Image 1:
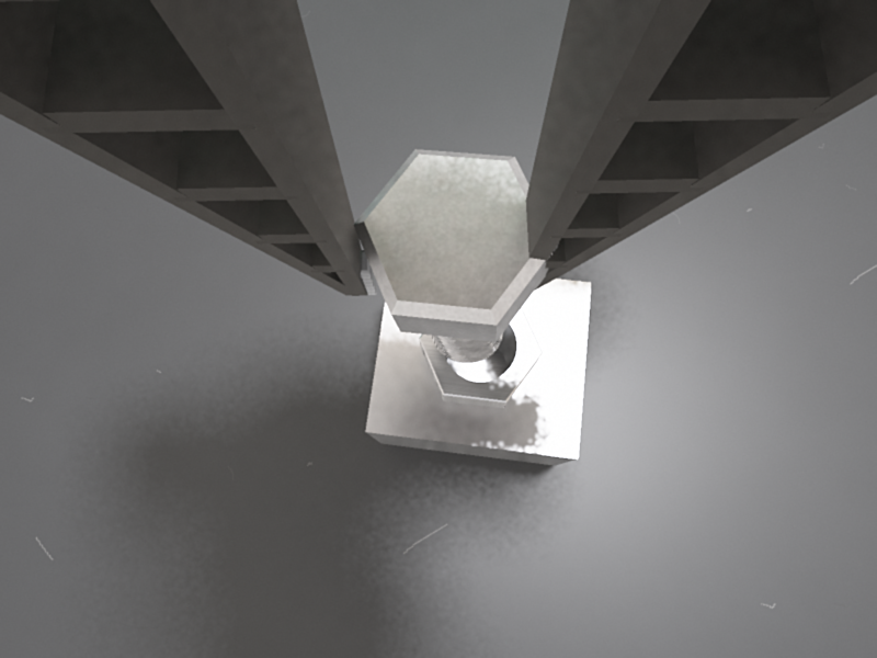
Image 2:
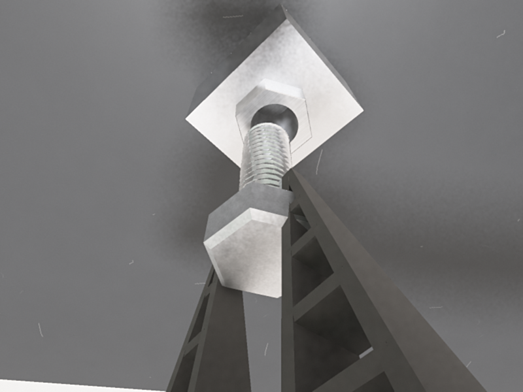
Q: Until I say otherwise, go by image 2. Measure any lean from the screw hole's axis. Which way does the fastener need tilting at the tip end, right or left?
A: Left

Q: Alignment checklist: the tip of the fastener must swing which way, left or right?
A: left

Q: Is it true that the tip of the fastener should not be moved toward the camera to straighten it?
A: Yes

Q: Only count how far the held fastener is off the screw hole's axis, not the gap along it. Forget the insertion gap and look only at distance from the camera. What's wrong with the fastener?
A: Too far from the camera.

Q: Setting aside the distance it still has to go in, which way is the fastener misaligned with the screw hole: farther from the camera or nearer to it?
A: Farther

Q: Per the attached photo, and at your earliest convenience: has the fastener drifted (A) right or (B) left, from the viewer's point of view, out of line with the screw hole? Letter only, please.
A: B
